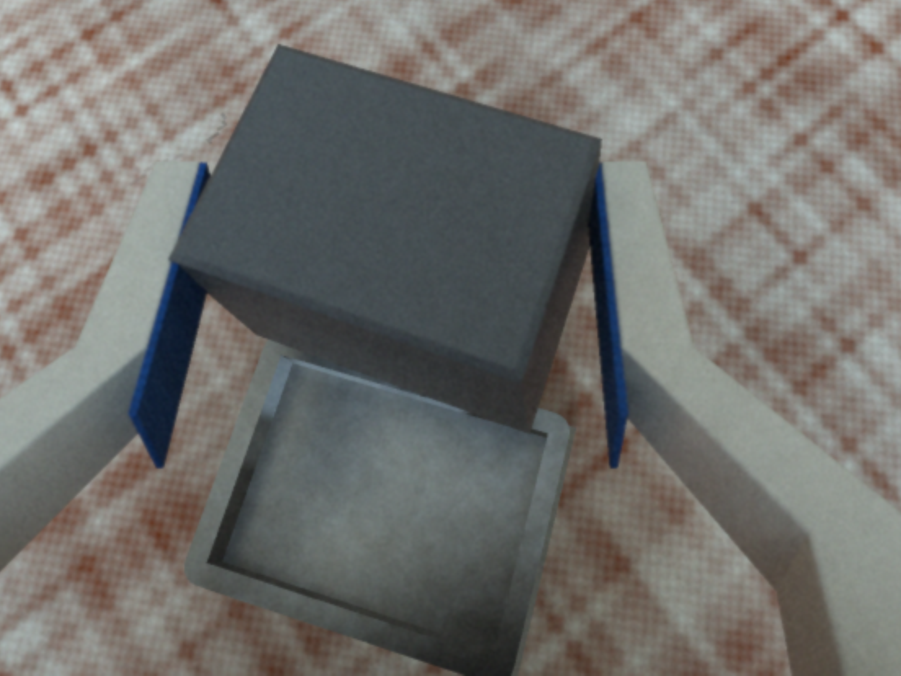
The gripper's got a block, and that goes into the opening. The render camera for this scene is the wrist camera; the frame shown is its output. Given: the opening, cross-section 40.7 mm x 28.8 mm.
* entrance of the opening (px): [380, 497]
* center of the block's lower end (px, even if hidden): [427, 288]
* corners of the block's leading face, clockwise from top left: [340, 168], [583, 245], [525, 425], [266, 332]
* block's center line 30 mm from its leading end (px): [395, 214]
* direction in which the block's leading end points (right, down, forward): [0.06, 0.46, 0.89]
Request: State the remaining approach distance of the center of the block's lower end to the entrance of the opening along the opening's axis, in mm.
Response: Unclear from nearly end-on: probably 0 to 16 mm. A side view would help.
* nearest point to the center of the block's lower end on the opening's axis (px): [367, 493]
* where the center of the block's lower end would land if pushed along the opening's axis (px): [434, 306]
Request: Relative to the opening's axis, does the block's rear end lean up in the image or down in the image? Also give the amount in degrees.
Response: up, 3°
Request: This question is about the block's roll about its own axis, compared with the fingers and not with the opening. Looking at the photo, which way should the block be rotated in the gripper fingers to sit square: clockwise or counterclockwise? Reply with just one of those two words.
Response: counterclockwise
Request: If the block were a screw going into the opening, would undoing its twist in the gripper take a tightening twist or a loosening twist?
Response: It would take a loosening twist of 20 degrees.
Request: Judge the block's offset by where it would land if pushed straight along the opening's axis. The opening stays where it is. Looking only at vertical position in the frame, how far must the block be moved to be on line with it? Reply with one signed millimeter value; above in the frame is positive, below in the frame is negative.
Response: -26.4 mm
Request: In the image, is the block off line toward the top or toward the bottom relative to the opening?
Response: Toward the top
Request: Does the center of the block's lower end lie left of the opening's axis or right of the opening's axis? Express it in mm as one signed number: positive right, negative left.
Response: 7.0
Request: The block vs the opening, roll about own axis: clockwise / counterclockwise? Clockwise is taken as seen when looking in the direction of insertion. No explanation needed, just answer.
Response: clockwise
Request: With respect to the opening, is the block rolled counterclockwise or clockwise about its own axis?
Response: clockwise
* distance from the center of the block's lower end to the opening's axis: 27.3 mm
